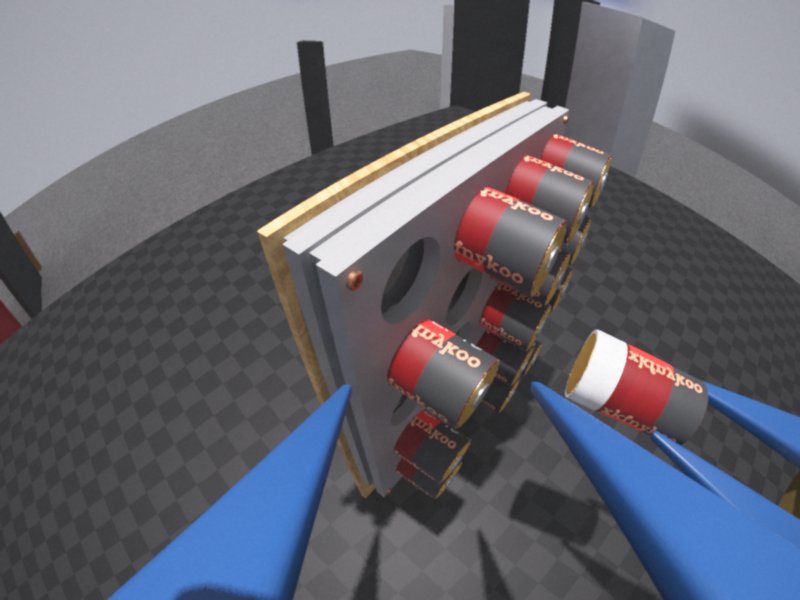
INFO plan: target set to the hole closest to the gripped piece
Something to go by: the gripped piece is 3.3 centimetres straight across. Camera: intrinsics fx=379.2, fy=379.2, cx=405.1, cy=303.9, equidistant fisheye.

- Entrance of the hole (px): (465, 295)
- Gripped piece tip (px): (581, 363)
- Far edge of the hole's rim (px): (473, 300)
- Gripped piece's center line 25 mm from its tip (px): (627, 385)
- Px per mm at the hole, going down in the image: 2.0
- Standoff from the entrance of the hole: 64.9 mm
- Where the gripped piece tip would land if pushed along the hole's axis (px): (461, 297)
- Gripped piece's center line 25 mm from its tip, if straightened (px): (627, 389)

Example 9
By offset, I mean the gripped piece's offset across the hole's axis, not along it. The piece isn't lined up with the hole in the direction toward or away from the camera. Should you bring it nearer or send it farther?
Farther

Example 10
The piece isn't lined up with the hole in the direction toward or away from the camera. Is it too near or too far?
Too near

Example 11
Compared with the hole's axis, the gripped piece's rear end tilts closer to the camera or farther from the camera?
Farther

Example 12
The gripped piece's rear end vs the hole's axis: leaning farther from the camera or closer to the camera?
Farther
